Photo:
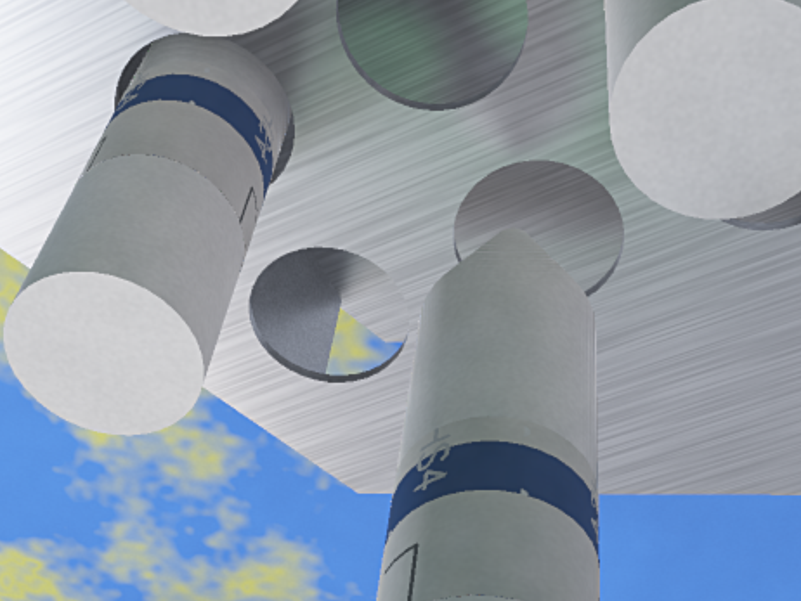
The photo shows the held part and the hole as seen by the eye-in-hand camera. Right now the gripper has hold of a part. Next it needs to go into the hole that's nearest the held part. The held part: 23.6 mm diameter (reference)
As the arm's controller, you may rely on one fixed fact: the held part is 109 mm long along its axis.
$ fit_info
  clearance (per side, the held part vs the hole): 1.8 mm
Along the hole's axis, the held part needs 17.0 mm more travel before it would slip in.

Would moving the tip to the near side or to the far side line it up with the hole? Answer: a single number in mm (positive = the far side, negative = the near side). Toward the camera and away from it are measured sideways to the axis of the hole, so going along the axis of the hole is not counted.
8.8

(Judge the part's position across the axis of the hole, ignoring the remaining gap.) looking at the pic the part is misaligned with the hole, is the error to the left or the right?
to the left

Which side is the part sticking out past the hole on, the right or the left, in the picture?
left

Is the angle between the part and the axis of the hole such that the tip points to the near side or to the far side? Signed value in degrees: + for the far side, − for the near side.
0

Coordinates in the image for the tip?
[513, 246]

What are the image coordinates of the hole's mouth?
[538, 238]

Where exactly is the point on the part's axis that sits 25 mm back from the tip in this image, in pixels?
[506, 347]

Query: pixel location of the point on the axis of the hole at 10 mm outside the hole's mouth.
[536, 273]

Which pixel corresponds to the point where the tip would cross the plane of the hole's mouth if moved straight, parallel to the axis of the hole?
[516, 187]

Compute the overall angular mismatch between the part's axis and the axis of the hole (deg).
0
